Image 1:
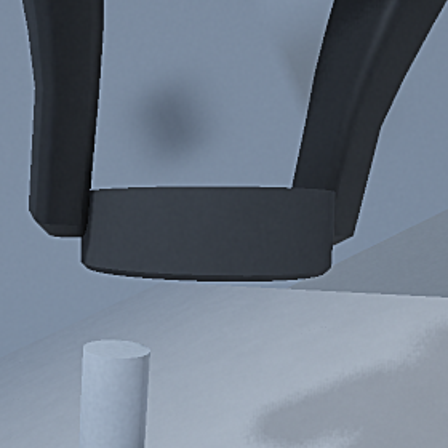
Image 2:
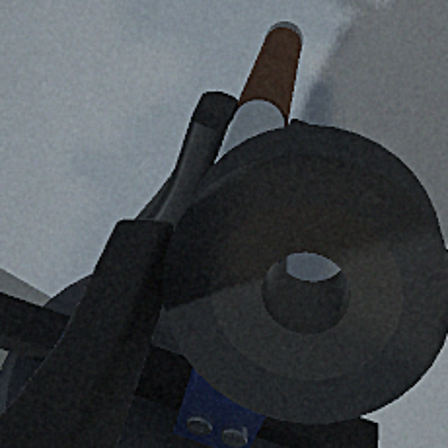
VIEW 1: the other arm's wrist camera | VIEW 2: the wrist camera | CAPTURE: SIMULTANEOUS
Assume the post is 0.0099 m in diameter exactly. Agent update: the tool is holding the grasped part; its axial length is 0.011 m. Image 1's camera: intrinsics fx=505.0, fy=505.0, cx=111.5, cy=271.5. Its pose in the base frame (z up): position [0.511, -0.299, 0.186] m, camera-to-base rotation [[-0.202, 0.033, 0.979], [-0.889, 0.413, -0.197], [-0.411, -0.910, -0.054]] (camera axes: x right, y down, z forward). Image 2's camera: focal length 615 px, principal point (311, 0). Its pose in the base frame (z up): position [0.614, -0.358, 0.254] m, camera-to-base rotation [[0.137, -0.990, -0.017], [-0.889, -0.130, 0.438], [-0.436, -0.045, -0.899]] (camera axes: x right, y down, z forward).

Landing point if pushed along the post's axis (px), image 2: (313, 199)
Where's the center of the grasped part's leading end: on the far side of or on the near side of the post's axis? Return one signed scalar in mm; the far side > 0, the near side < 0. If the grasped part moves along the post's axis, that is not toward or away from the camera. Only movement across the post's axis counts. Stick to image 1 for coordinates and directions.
2
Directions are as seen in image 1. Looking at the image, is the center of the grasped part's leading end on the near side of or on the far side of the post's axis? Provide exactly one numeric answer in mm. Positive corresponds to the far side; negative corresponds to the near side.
2
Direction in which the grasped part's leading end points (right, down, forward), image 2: [0.06, -0.15, 0.99]
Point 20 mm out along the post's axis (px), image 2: (219, 253)
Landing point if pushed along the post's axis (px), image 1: (194, 351)
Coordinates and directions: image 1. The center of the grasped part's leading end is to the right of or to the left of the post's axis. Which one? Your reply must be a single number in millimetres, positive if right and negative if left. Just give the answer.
12
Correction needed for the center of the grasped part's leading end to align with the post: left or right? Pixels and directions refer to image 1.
Left
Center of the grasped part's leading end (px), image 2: (311, 245)
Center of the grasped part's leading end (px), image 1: (200, 267)
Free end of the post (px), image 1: (116, 348)
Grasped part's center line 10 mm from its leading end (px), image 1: (202, 198)
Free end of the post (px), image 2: (242, 178)
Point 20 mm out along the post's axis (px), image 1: (123, 212)
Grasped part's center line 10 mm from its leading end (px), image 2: (306, 290)
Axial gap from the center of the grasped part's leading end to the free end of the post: 13 mm
